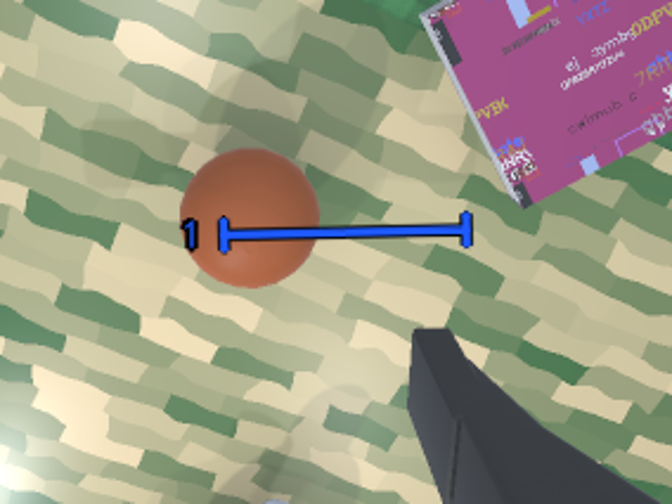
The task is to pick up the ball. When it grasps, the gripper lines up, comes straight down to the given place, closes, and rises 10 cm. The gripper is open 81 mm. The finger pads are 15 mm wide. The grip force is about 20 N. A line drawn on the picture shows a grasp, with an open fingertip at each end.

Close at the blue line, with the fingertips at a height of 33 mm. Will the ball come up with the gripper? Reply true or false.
false
